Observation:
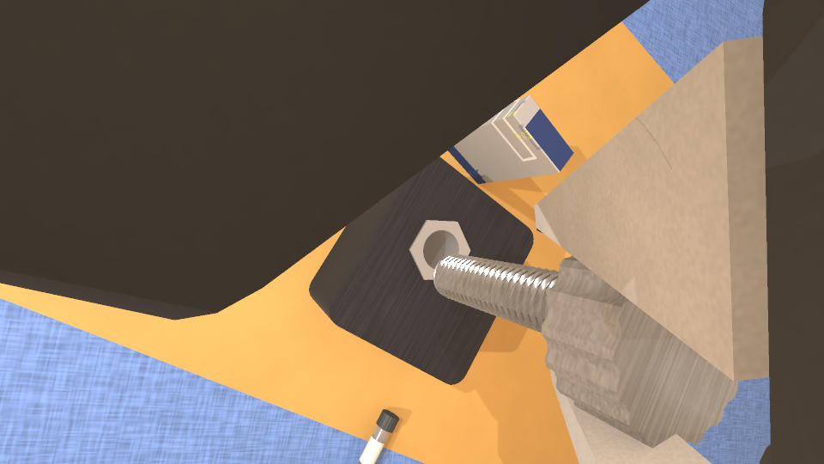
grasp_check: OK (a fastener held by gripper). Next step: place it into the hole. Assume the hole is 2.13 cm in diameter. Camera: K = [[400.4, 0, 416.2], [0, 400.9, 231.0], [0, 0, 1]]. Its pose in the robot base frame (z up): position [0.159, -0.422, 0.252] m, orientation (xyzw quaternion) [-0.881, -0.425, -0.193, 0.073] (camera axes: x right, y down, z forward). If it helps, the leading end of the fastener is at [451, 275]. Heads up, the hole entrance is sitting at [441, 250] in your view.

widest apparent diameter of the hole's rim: 40 px
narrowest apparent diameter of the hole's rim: 35 px
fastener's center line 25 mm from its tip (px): [484, 284]
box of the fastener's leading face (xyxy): [433, 255, 468, 295]
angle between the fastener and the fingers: 27°
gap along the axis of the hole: 0.0324 m
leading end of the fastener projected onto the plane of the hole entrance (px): [421, 267]
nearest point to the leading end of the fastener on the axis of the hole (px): [474, 255]
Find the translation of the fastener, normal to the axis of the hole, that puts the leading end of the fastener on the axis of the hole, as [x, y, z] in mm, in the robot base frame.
[0.6, 14.3, 0.0]
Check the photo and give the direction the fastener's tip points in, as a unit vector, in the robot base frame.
[-0.02, -0.02, -1.00]
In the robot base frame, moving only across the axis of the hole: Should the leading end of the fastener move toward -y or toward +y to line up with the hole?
+y
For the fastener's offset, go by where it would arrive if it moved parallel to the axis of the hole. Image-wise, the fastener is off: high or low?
Low
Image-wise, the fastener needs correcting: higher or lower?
Higher
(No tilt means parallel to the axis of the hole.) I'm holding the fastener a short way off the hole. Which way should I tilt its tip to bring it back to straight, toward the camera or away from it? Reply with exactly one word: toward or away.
away
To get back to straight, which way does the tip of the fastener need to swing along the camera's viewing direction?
Away from the camera
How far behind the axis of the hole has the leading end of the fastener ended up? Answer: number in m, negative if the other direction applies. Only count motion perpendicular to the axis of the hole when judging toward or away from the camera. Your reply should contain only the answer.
-0.0094
